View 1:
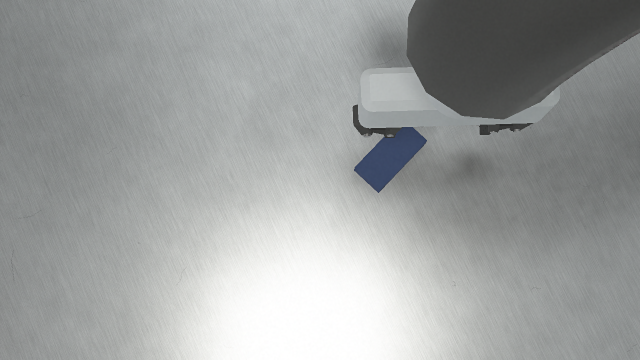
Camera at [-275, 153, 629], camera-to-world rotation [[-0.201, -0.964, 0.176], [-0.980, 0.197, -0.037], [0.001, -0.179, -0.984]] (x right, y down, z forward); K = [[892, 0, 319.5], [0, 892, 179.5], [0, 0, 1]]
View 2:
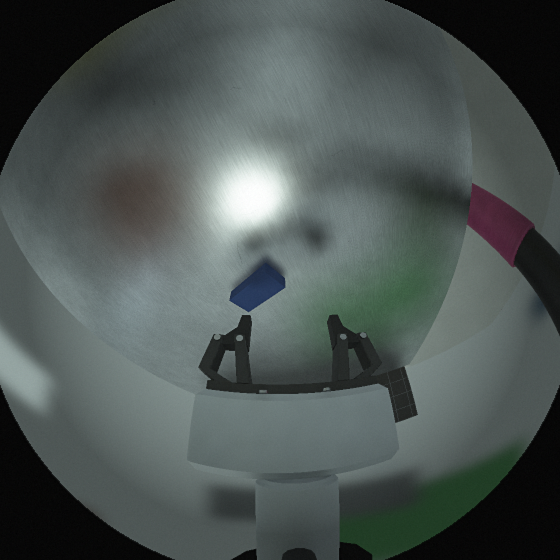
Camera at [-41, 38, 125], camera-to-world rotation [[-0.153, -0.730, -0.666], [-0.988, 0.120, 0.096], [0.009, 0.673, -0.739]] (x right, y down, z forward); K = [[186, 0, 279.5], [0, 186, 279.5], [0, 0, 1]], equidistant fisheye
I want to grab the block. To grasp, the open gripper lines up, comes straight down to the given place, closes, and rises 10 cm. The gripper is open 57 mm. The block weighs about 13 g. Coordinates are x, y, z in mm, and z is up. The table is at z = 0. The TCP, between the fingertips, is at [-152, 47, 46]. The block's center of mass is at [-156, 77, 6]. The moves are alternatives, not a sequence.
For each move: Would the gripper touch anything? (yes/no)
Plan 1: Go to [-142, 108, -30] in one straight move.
yes
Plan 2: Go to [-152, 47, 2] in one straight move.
yes
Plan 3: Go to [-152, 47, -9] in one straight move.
yes
